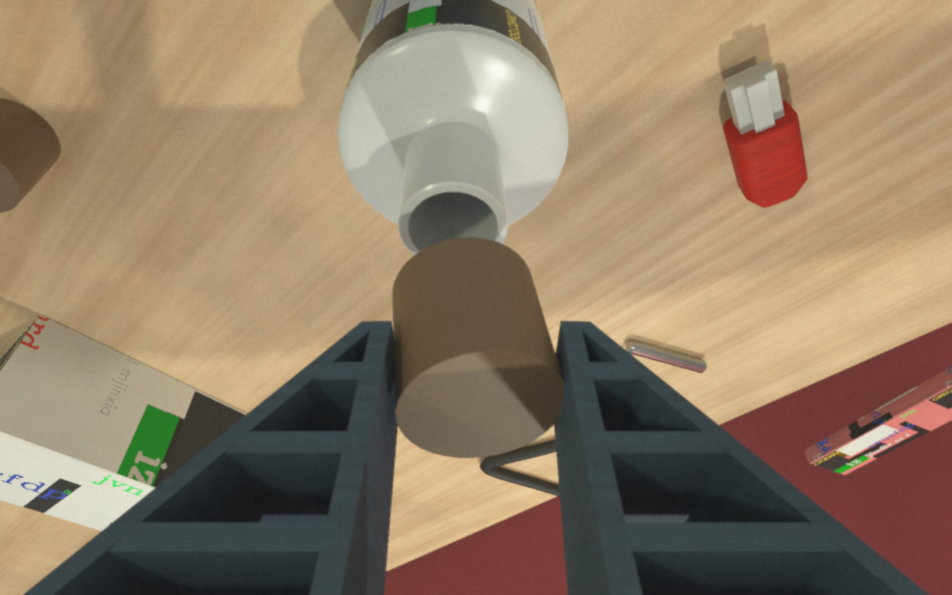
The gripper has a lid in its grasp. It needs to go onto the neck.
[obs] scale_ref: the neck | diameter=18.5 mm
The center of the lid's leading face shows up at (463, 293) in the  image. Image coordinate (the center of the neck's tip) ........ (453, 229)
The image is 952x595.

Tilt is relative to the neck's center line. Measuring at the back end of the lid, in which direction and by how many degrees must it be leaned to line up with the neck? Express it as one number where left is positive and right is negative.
+6°
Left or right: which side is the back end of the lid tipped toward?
Right
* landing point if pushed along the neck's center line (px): (462, 249)
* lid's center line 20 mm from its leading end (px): (479, 391)
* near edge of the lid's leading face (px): (462, 236)
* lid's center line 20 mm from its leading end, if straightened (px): (464, 396)
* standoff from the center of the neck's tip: 10.7 mm
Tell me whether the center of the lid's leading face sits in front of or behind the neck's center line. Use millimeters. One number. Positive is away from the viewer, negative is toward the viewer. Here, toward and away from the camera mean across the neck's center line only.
4.5
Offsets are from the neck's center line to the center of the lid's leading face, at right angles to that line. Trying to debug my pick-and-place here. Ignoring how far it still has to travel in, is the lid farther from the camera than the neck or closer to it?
Farther
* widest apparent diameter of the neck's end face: 110 px
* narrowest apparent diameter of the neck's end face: 86 px
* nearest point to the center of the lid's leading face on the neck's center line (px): (452, 272)
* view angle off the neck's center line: 38 degrees
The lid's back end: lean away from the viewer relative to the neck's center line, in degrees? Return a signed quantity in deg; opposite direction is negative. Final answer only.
-3
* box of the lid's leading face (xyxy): [392, 236, 532, 341]
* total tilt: 7 degrees
